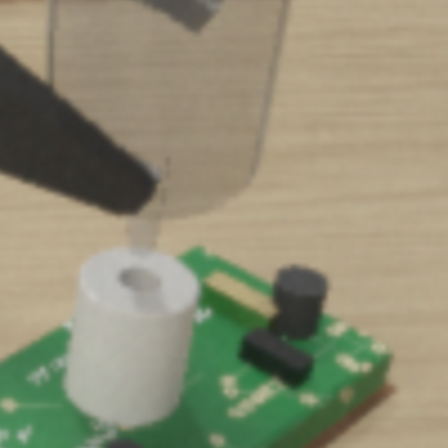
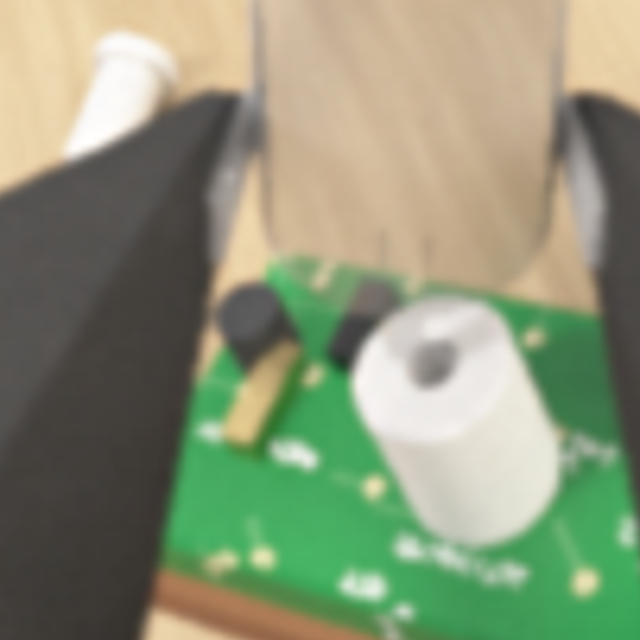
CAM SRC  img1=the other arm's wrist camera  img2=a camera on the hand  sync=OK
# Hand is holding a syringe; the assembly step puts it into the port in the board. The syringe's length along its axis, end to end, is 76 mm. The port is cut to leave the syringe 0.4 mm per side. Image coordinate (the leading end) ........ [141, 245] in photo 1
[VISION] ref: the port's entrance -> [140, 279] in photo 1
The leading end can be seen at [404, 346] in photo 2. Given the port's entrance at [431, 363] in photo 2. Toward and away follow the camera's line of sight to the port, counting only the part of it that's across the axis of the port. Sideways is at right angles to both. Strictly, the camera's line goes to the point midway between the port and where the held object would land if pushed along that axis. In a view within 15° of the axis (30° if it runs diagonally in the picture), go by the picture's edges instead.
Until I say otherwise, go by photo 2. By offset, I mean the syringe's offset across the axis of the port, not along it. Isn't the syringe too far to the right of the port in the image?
No

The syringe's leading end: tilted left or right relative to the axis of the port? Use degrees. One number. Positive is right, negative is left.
-17

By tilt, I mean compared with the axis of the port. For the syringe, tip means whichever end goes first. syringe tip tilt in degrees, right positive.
-17
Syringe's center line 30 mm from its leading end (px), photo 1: [163, 43]
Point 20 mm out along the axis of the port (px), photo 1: [165, 118]
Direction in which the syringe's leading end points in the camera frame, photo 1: [-0.04, 0.55, 0.83]
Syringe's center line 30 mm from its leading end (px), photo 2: [407, 71]
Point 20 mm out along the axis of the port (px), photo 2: [353, 203]
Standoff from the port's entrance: 3.6 mm
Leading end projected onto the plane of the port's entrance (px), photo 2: [418, 372]
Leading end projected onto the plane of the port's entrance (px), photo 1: [137, 272]

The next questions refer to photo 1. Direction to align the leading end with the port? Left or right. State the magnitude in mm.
Right, 0.4 mm
